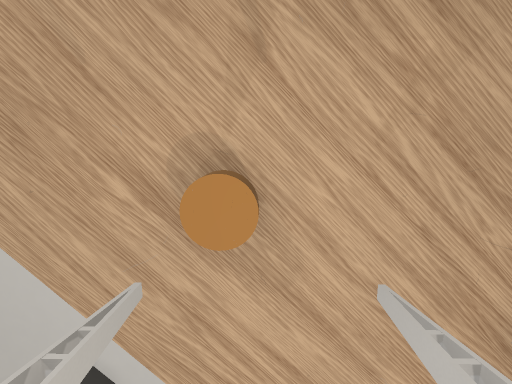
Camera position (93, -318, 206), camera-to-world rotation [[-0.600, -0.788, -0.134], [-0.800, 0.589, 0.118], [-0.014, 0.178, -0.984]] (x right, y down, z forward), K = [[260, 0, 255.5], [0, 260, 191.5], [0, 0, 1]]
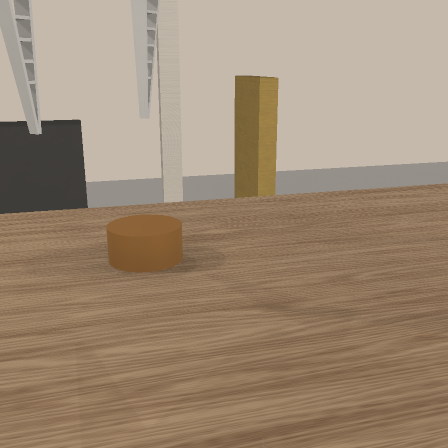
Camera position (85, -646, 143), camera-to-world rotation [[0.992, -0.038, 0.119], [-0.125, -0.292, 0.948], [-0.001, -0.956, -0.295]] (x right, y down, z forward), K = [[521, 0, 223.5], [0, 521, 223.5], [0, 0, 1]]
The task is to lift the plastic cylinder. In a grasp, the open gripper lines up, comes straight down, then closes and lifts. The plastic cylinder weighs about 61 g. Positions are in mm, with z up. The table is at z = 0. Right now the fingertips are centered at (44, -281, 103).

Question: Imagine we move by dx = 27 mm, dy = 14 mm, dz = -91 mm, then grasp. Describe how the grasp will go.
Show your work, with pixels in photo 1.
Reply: Open fingertips: (158, 208) and (290, 209)
Their height above the table: 13 mm
Way in: clear.
The fingers overlap it by 14 mm from their tips.
Width at the pads: 55 mm
Once gripped, the pads press on it head-on.
Weight: about 61 g
Center of mass: (221, 208), 0 mm horizontally from the middle of where it's gripped
The pads can hold that.
Answer: It's held firmly, and lifts cleanly.

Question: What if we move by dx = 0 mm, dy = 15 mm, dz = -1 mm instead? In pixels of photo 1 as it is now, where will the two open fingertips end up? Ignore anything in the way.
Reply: (118, 306) and (347, 308)

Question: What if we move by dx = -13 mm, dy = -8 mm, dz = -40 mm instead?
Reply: (197, 261) and (370, 263)

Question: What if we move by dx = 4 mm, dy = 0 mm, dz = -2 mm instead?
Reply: (138, 279) and (370, 281)

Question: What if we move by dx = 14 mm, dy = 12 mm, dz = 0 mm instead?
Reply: (100, 281) and (335, 283)
